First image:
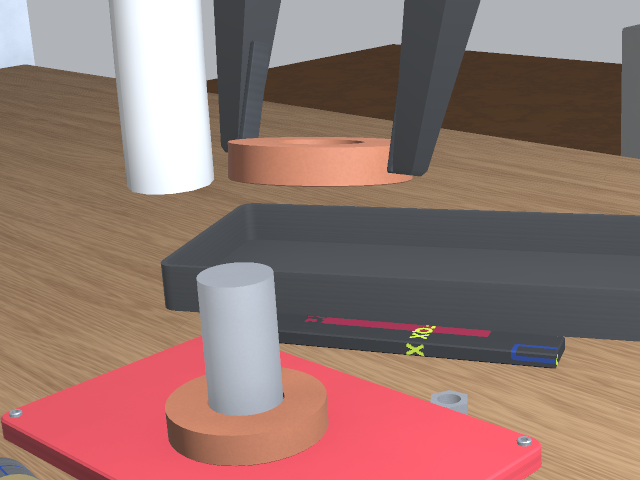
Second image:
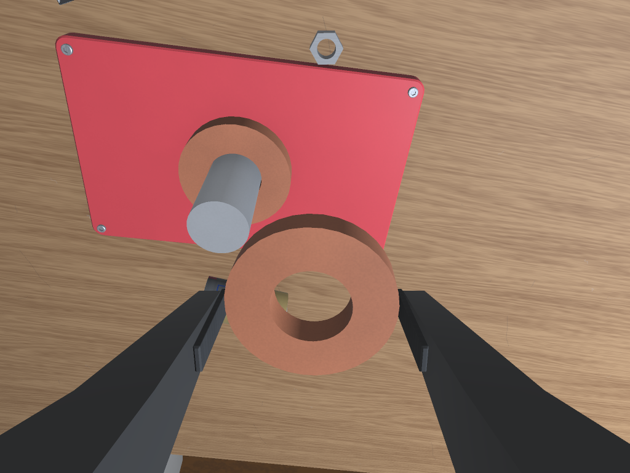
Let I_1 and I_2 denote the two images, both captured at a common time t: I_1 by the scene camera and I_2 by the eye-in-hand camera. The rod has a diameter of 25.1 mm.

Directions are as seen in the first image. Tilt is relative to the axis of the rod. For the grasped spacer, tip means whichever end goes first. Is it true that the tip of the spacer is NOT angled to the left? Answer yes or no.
no

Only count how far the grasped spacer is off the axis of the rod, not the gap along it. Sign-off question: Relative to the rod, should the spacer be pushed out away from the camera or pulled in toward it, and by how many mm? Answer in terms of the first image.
Out away from the camera, 25.6 mm

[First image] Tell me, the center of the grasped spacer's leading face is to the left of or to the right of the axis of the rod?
Right

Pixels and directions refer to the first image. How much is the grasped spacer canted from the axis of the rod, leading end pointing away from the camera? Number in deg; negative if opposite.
-9

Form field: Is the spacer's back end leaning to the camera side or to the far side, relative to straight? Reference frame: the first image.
The back end leans 9° to the far side.
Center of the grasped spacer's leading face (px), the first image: (320, 178)
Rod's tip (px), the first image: (234, 274)
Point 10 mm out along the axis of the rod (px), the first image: (232, 245)
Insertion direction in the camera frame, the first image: [0.06, 0.95, 0.29]
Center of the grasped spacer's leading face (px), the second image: (312, 289)
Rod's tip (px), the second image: (218, 228)
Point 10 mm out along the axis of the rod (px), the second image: (213, 242)
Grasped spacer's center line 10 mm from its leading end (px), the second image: (311, 306)
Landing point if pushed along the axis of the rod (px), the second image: (313, 228)
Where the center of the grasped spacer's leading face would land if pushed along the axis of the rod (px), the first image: (327, 294)

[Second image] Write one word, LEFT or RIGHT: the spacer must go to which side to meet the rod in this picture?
LEFT

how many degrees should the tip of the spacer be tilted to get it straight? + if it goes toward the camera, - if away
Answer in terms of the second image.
+9°

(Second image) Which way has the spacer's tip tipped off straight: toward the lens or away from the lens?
Away from the lens, by 9°.
